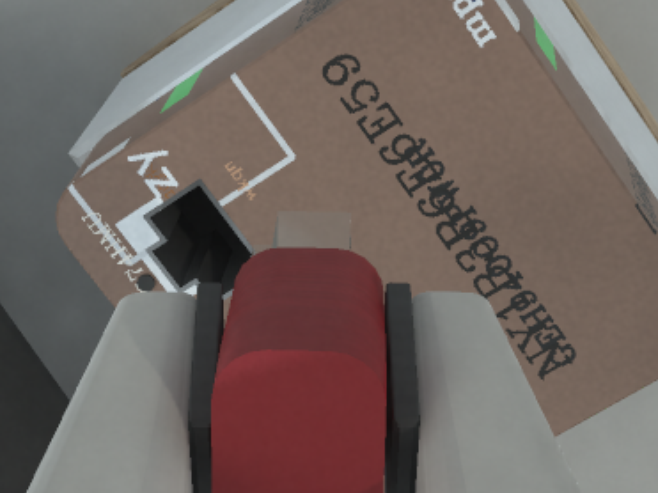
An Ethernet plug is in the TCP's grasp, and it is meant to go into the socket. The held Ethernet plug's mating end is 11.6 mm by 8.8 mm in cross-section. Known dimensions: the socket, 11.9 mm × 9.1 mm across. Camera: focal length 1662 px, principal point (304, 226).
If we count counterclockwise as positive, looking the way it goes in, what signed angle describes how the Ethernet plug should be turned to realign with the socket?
36°

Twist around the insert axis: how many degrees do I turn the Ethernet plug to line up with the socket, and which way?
36°, counterclockwise

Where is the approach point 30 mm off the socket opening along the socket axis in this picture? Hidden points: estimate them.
(156, 363)

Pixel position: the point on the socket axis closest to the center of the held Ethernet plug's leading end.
(161, 350)

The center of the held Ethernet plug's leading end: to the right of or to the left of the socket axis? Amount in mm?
11.0 mm right

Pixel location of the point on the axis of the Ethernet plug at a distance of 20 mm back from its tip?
(306, 355)

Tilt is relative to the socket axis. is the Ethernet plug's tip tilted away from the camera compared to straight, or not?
yes

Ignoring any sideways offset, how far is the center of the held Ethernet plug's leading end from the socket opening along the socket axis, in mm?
27.2 mm

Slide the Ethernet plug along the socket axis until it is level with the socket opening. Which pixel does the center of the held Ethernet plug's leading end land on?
(338, 172)

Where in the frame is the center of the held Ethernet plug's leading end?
(313, 271)

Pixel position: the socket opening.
(206, 243)

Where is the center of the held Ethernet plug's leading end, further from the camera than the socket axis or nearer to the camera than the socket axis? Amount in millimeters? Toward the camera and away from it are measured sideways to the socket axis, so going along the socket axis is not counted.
12.8 mm nearer
